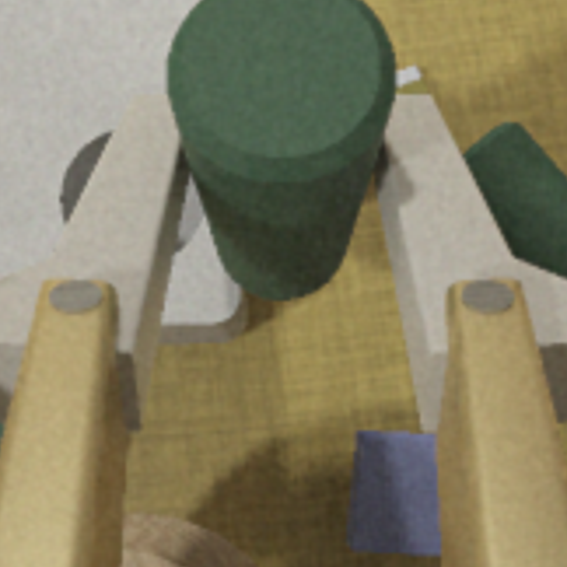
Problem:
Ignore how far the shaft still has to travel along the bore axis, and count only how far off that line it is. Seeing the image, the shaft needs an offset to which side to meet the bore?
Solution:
The left
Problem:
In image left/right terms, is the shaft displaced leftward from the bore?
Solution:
No
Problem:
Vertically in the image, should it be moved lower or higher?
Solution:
Higher
